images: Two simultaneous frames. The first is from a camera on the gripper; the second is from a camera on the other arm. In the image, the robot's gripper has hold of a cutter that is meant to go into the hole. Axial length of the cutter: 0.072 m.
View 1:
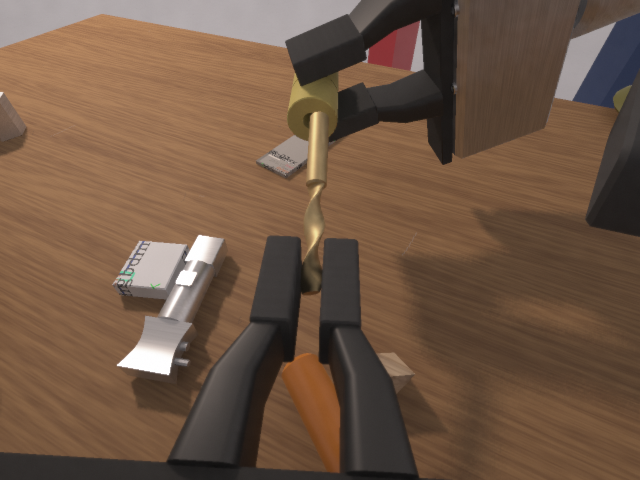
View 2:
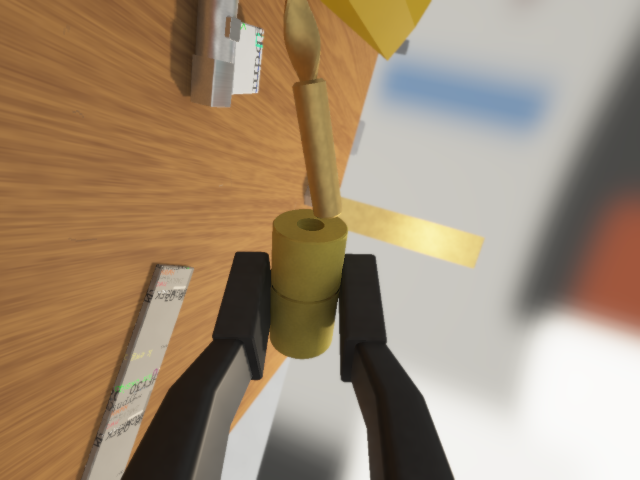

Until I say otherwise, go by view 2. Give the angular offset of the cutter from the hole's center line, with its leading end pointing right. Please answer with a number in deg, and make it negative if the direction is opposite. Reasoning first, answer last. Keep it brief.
Leading end at (328, 214)
30 mm back along its center line: (310, 91)
If it were straight, that would be at (342, 91)
The difference has a component of 32.5 px left
At about 4.51 px/mm, that's 32.5 / 4.51 = 7.2 mm
Its back end leans asin(7.2 / 30) = 14° that way, so its leading end points right
=> 14

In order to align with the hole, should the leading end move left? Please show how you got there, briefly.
Leading end at (328, 214), hole at (310, 224)
Gap along the axis ≈ 5.8 mm
Pushed straight in, it lands at (326, 234)
Its miss has a component of 16.5 px right
Scale that way ≈ 3.63 px/mm
Offset = 16.5 / 3.63 = 4.5 mm
=> Yes

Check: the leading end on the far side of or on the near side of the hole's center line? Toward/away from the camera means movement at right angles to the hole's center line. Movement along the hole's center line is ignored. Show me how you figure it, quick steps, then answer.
View 2: leading end at (328, 214), hole at (310, 224)
View 1: leading end at (319, 117), hole at (312, 121)
Let g be the gap along the axis, d the offset away from view 2's camera, and s the offset to the right in view 2
s ≈ 4.5 mm
In view 2 it looks 2.9 mm out along the axis: 0.89 g + 0.45 d - 0.01 s = 2.9
In view 1 it looks 2.8 mm across the axis (right is positive): -0.93 d - 0.37 s = 2.8
Solving: g = 5.7 mm, d = -4.8 mm
=> Near side

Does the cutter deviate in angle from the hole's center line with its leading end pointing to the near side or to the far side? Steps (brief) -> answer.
If it were straight, the cutter would be seen about 65° from end-on
It's seen about 69° from end-on
Its back end leans 69 - 65 = 4° to the far side, so its leading end points to the near side
=> Near side

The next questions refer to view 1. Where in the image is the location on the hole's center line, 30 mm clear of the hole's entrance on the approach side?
(307, 168)

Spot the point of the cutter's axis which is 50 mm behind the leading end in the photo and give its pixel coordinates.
(313, 231)

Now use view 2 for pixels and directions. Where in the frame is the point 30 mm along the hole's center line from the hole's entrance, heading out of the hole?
(320, 112)

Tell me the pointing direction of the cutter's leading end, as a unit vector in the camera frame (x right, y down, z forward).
[0.15, 0.89, 0.42]

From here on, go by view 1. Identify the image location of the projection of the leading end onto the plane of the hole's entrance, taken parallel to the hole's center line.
(320, 109)
